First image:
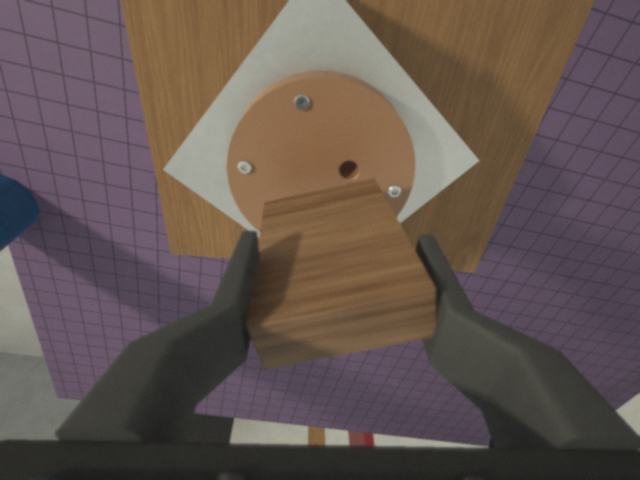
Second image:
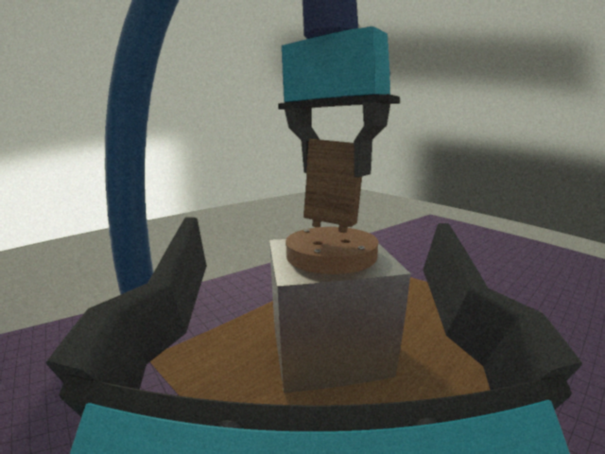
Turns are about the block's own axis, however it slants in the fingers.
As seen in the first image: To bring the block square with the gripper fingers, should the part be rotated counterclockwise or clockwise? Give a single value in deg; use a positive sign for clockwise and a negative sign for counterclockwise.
13
